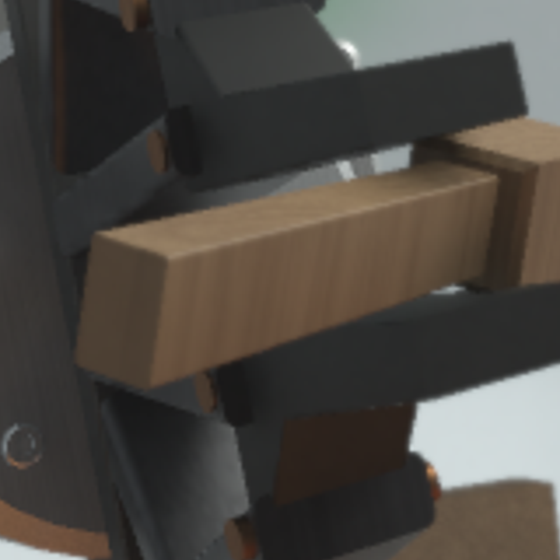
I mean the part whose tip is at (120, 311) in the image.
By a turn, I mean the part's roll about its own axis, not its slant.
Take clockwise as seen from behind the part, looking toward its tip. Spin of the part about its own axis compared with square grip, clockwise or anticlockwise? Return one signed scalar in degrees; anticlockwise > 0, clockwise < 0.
24
